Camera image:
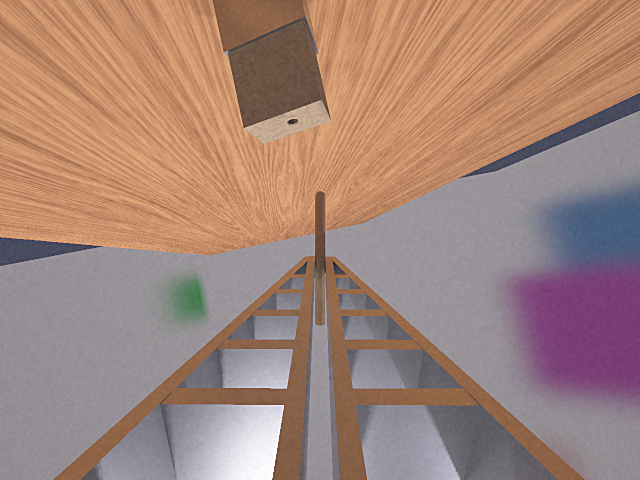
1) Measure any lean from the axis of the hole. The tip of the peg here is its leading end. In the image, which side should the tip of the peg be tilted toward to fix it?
Left

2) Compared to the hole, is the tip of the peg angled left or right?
Right.

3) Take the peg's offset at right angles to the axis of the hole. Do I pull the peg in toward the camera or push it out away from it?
Push it out away from the camera, 3.4 mm.

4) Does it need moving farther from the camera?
Yes.

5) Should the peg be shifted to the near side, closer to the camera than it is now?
No

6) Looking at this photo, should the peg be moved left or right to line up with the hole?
It should be moved left.

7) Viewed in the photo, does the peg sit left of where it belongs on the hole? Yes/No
No

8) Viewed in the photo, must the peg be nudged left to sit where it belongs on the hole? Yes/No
Yes
